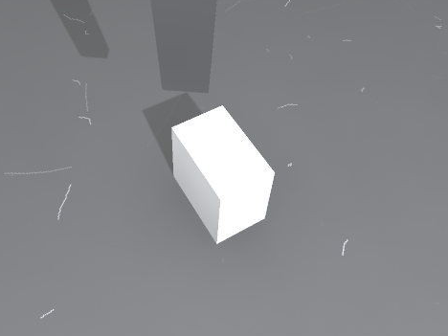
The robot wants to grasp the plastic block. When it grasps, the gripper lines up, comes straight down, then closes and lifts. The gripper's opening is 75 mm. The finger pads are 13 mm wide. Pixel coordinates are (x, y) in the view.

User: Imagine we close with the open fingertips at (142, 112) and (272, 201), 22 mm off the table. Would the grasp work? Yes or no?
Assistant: Yes
